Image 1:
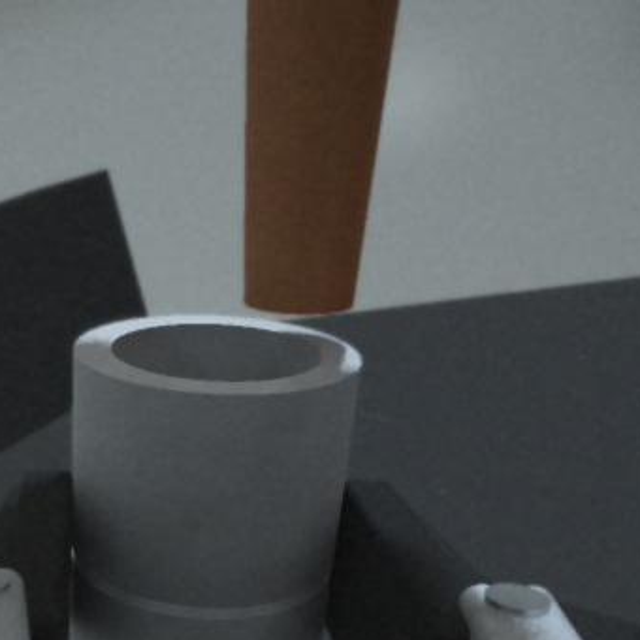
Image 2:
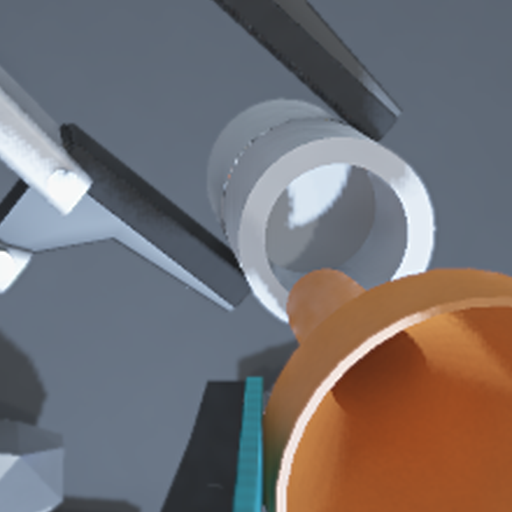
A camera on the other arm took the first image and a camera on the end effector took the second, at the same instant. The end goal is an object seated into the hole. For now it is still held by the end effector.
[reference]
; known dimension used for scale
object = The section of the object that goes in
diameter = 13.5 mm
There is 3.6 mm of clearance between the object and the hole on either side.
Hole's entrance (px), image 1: (215, 349)

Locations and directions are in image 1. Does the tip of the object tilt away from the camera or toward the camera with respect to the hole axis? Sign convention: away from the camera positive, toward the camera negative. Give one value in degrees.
-1

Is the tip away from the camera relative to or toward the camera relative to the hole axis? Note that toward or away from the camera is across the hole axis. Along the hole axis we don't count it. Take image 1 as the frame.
Away
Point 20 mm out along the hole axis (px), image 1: (231, 130)
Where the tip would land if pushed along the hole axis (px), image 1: (293, 341)

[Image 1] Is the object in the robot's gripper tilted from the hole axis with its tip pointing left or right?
Right
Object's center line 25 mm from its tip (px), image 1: (320, 21)
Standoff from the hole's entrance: 3.8 mm

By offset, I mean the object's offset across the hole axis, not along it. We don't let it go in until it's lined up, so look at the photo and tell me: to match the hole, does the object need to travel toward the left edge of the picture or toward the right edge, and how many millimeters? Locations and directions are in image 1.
Toward the left edge, 7.6 mm

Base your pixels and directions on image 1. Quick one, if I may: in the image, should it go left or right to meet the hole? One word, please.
left
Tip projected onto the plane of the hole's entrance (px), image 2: (318, 299)
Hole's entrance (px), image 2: (337, 237)
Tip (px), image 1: (297, 303)
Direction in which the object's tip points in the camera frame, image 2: [-0.18, -0.34, 0.92]
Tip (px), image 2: (323, 306)
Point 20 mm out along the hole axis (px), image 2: (369, 273)
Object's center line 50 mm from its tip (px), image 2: (437, 445)
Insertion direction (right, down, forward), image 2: [-0.15, -0.34, 0.93]
